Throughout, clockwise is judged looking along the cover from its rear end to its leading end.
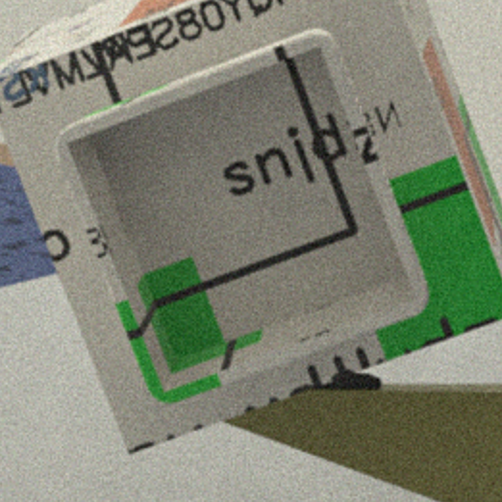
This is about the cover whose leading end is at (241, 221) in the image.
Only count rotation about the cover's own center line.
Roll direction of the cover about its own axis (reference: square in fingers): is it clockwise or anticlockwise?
clockwise
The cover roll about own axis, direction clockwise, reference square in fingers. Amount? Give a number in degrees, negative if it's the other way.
23.7
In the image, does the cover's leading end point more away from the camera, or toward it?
toward
